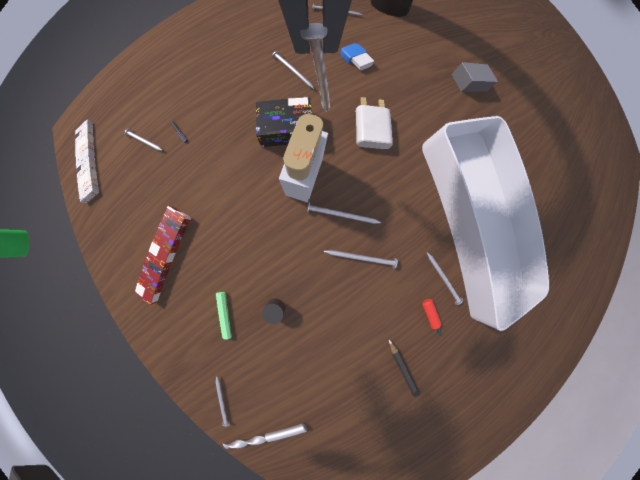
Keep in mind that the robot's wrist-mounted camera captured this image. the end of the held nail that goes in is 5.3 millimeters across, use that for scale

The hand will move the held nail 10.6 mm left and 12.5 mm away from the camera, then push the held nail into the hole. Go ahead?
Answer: No. That move goes the wrong way. Tilt the held nail's back end 8.7 deg right and 2.6 deg away from the camera, pivoting on its leading end. Shift the held nail 10.6 mm left and 12.5 mm towards the camera. Then guide it straight in.
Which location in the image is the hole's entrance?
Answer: (309, 128)
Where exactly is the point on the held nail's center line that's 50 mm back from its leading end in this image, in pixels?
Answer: (320, 68)
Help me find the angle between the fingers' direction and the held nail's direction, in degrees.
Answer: 24.5 deg
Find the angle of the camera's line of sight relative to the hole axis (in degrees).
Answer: 27.0 deg
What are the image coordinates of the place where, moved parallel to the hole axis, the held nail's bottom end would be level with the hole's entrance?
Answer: (326, 114)
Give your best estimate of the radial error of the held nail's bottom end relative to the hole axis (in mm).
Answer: 16.4 mm
